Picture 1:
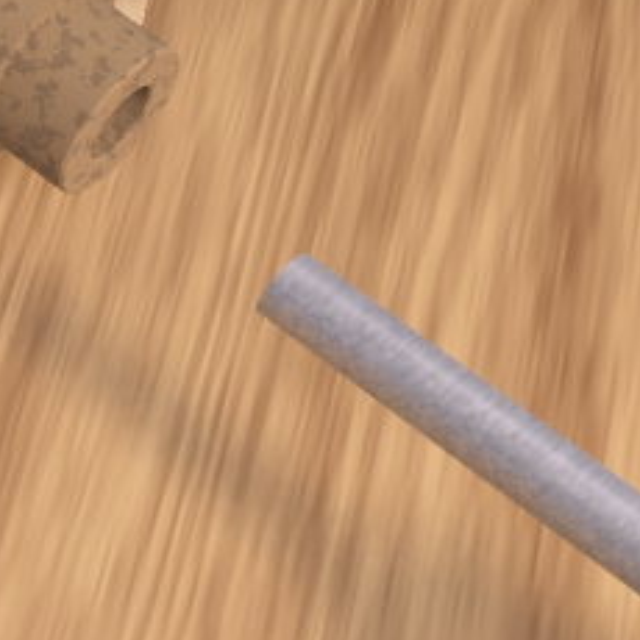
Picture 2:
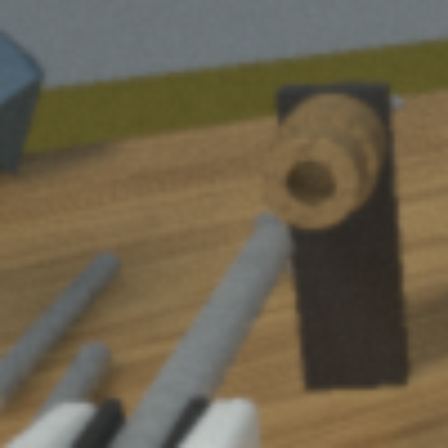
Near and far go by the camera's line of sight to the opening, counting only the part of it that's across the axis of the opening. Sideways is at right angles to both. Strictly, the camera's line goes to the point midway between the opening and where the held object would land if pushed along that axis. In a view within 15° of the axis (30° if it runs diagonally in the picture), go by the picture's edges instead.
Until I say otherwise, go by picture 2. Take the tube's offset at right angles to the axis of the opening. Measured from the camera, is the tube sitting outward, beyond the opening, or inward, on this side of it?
Outward
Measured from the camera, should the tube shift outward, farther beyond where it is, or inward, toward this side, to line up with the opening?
Inward
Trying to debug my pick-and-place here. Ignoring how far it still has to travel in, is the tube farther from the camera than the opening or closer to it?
Farther
